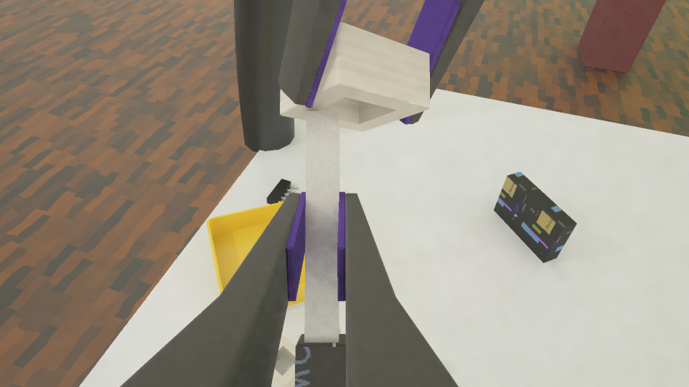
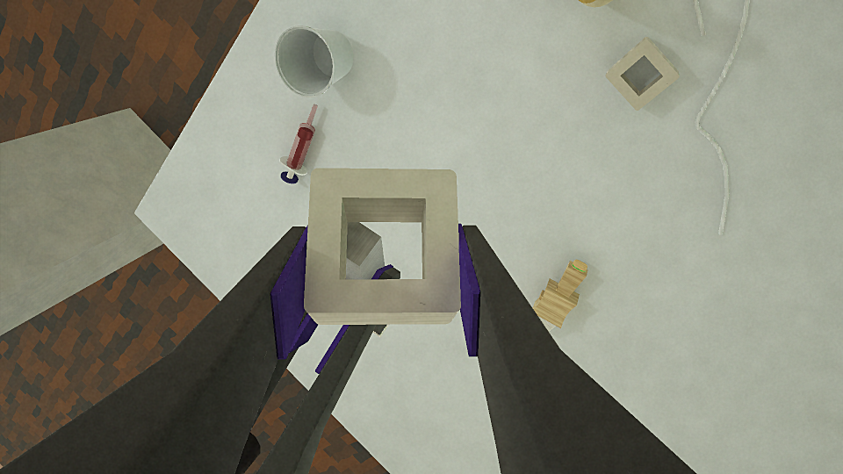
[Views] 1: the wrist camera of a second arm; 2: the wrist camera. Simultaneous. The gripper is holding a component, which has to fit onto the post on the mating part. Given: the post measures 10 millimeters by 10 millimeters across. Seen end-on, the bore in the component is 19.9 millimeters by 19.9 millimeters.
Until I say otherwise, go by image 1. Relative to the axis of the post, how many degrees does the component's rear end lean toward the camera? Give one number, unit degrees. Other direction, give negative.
-1

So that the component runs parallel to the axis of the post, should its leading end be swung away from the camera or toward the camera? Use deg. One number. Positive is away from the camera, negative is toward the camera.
1

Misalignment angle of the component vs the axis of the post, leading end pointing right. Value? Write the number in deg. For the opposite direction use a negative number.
-1

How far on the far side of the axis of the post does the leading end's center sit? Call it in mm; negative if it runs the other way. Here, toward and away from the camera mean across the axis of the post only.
0

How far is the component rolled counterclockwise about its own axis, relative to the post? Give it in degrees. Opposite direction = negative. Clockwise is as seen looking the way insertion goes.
35
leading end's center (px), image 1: [352, 112]
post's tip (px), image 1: [323, 115]
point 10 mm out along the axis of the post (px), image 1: [323, 84]
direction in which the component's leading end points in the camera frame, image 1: [-0.01, 0.99, -0.12]
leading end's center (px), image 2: [384, 257]
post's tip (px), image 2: [355, 241]
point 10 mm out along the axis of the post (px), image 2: [351, 229]
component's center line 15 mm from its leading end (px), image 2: [383, 240]
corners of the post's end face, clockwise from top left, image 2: [351, 216], [381, 236], [359, 266], [329, 245]
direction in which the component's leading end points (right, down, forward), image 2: [-0.06, 0.31, 0.95]
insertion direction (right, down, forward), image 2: [-0.03, 0.30, 0.95]
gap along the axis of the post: 1 mm
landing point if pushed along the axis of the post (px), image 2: [384, 259]
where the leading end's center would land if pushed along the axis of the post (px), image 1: [352, 115]

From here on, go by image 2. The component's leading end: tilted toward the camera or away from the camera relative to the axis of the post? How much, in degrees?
0 deg
